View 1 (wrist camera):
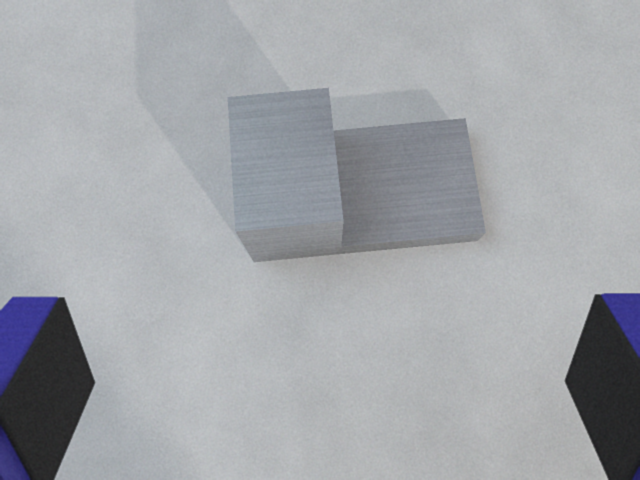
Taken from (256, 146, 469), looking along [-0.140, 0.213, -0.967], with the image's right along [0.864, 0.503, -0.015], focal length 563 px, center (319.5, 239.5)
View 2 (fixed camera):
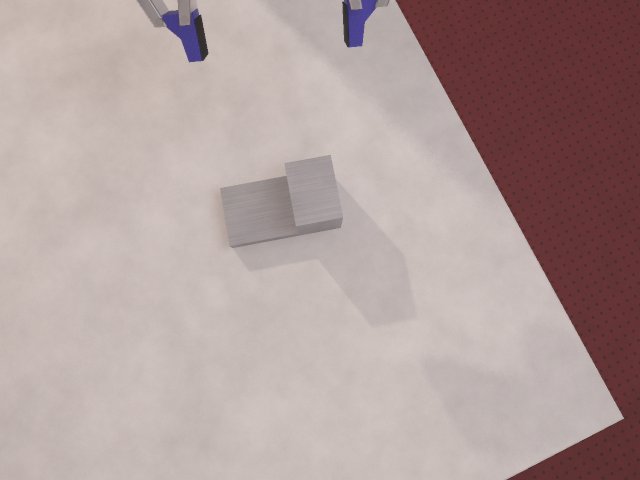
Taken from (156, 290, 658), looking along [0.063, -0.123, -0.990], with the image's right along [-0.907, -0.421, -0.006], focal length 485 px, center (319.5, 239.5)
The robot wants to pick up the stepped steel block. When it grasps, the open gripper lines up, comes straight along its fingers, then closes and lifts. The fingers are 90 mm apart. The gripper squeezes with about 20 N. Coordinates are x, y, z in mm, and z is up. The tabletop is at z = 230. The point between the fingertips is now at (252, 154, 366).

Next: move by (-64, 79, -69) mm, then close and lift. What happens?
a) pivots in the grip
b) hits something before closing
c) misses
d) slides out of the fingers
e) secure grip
c
